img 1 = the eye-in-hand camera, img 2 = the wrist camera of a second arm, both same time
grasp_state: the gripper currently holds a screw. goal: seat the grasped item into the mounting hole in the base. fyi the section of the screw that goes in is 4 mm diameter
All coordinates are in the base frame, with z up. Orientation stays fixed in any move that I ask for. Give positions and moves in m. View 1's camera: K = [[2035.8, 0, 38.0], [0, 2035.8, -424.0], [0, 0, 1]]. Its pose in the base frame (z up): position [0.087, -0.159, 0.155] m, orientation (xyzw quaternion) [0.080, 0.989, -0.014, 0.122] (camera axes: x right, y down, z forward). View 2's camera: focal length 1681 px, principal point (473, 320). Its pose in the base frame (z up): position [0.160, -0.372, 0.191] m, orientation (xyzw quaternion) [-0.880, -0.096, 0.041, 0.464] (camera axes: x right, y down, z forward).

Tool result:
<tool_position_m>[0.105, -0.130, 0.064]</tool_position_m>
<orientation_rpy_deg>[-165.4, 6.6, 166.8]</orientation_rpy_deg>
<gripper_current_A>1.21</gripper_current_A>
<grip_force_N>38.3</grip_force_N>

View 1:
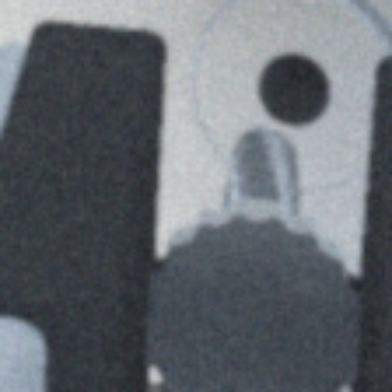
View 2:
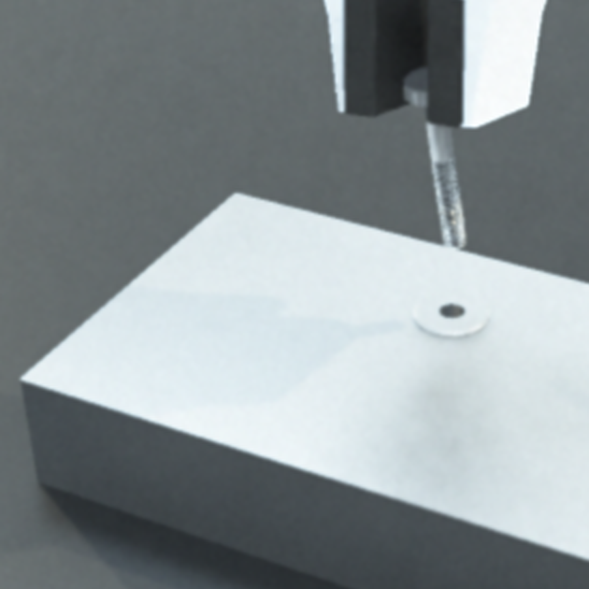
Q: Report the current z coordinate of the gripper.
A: 0.064 m
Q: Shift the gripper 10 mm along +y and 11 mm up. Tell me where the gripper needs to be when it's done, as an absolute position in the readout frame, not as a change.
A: [0.105, -0.120, 0.075]
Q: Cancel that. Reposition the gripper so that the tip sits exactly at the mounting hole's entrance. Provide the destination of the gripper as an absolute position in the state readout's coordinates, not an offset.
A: [0.105, -0.131, 0.050]
